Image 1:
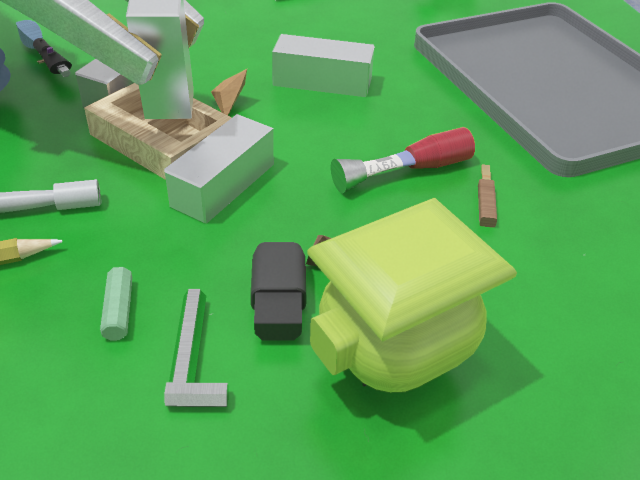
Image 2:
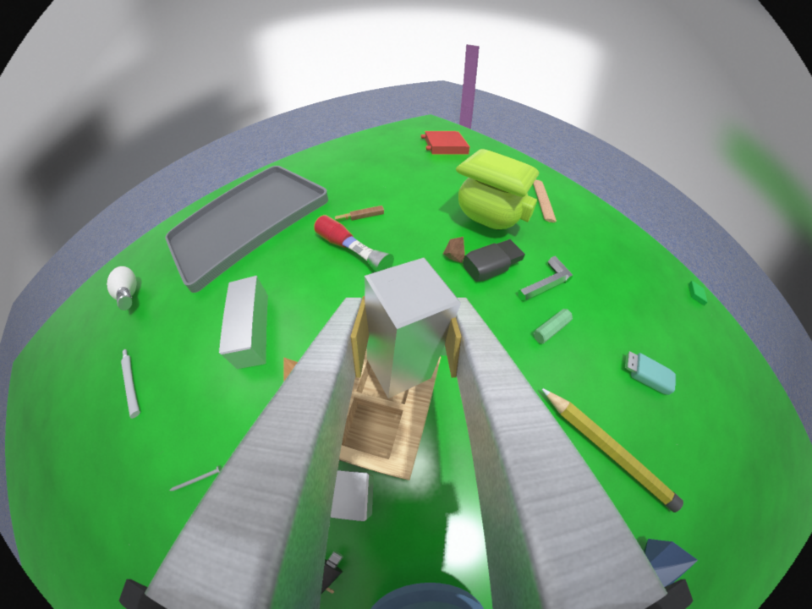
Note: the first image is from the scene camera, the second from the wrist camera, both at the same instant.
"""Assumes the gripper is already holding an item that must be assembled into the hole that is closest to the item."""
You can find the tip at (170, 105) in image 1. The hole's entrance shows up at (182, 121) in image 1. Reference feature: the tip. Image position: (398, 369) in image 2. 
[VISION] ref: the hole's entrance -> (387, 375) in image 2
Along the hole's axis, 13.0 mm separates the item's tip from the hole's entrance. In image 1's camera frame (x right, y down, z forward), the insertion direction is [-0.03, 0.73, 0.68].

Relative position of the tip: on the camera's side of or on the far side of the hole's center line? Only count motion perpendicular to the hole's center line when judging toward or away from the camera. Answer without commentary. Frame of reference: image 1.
camera's side

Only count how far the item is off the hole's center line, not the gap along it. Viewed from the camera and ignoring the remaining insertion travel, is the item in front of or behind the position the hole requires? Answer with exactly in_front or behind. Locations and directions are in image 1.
in_front

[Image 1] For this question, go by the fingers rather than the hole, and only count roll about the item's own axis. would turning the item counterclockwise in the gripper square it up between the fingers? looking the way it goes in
no

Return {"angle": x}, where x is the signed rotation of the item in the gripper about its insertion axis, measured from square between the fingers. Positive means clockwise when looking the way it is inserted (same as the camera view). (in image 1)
{"angle": -29}

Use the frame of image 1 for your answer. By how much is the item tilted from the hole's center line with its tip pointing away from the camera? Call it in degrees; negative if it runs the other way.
+6

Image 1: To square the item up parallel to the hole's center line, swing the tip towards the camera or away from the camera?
towards

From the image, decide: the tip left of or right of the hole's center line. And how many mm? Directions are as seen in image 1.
left, 5.2 mm

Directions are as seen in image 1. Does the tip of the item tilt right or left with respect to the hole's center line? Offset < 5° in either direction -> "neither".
neither
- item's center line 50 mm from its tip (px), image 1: (157, 19)
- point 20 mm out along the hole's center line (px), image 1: (178, 88)
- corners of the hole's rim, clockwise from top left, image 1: (146, 122), (183, 102), (217, 120), (180, 142)
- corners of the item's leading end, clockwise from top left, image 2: (369, 360), (407, 344), (428, 378), (389, 396)
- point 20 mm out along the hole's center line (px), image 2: (384, 359)
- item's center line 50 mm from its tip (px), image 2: (409, 305)
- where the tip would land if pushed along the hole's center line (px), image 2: (399, 378)
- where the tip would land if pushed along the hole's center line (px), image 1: (172, 126)

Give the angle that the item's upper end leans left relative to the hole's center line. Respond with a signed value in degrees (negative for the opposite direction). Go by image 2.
-6

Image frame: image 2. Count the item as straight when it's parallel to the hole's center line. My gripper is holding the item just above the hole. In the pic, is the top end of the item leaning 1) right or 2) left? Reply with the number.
1
